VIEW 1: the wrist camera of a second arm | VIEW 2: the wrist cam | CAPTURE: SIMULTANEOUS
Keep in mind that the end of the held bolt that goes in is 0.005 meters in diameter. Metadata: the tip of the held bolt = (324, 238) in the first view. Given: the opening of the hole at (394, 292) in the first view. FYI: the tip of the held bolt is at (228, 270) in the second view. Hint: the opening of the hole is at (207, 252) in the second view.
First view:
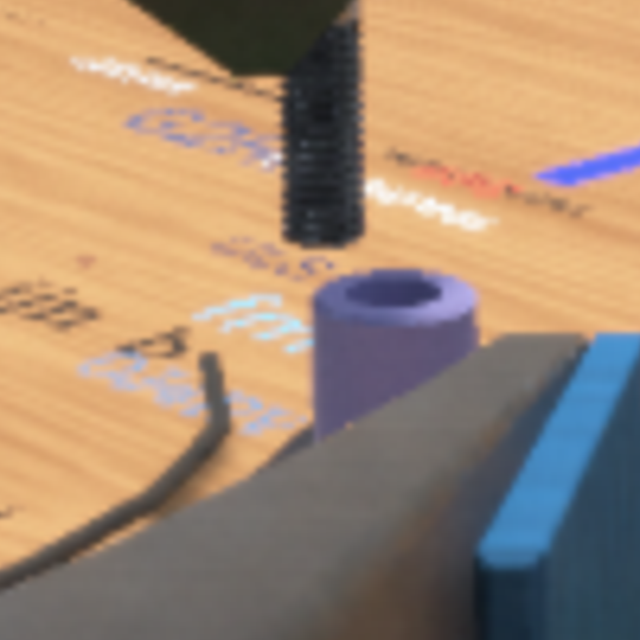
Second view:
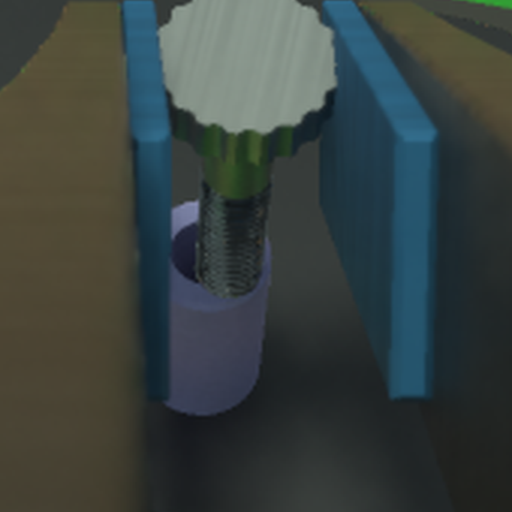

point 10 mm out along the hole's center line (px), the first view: (391, 128)
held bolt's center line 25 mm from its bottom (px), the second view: (245, 69)
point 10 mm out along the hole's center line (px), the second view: (212, 179)
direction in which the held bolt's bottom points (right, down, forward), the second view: [0.00, 0.63, 0.78]
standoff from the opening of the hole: 3.7 mm
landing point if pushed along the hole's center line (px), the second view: (226, 296)
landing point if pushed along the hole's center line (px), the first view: (325, 298)
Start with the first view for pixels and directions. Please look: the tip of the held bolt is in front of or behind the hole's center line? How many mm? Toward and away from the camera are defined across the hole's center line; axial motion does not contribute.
in front, 0.8 mm
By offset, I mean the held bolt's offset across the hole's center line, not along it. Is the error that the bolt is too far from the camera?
No
